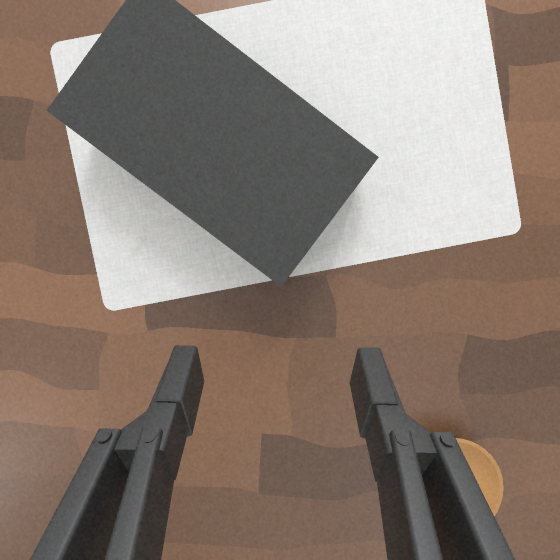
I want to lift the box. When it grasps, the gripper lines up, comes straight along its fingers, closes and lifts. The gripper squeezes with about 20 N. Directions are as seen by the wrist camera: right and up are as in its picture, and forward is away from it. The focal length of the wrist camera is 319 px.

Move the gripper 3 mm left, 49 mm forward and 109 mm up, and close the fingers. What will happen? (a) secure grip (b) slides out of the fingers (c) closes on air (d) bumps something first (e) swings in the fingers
c

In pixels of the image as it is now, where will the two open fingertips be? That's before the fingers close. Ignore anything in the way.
(216, 166) and (330, 168)

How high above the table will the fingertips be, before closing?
77 mm

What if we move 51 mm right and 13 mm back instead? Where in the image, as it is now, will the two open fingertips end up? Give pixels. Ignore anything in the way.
(316, 372) and (481, 374)

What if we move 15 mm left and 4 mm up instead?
(169, 355) and (321, 357)

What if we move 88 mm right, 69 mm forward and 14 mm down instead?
(355, 358) and (458, 359)

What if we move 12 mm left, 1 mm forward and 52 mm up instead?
(177, 251) and (327, 253)

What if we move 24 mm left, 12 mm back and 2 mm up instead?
(138, 367) and (303, 369)

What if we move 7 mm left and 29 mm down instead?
(187, 428) and (338, 429)

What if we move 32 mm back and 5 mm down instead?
(179, 401) and (373, 404)

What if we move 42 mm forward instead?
(218, 345) and (336, 347)
